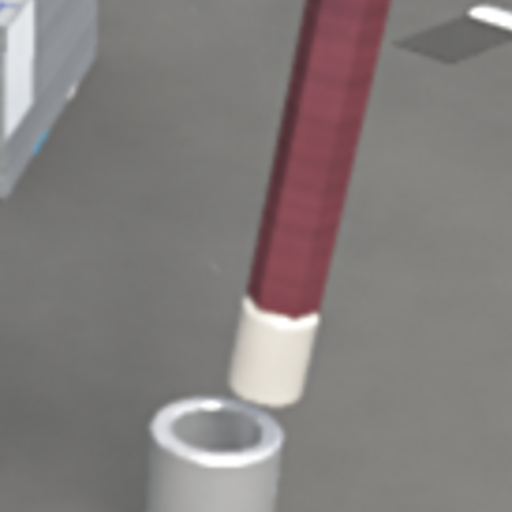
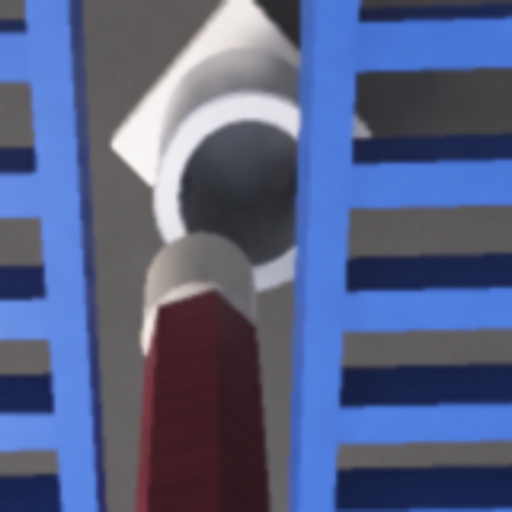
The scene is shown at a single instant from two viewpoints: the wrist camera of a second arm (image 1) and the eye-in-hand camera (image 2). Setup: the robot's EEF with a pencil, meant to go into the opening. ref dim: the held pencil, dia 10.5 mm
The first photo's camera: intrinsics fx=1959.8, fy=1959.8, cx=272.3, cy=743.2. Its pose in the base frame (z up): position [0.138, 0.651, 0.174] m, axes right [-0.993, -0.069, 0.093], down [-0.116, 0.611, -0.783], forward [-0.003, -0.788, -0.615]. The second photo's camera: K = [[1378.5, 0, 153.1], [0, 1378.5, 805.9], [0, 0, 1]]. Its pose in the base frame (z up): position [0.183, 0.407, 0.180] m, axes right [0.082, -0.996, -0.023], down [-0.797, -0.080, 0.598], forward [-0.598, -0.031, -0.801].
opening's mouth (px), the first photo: [217, 428]
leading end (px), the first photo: [263, 392]
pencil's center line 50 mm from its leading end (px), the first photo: [339, 41]
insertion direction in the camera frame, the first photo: [-0.09, 0.78, 0.62]
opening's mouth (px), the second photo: [248, 197]
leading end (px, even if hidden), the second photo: [200, 283]
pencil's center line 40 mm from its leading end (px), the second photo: [201, 493]
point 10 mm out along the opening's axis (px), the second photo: [251, 223]
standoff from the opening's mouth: 8.8 mm
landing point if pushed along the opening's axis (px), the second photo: [200, 258]
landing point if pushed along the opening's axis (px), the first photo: [257, 447]
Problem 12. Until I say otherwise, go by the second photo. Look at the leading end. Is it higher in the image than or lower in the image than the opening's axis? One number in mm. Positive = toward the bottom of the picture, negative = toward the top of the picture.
5.9
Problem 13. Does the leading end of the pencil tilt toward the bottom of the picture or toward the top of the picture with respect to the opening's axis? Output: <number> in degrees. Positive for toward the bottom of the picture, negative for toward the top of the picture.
-6
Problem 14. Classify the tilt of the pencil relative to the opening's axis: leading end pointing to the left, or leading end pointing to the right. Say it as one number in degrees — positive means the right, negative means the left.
0
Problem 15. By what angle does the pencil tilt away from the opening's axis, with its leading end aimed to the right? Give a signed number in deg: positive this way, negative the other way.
0
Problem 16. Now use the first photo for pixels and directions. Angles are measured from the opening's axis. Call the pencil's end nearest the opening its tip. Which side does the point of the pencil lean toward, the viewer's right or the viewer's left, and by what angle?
The viewer's left, 6°
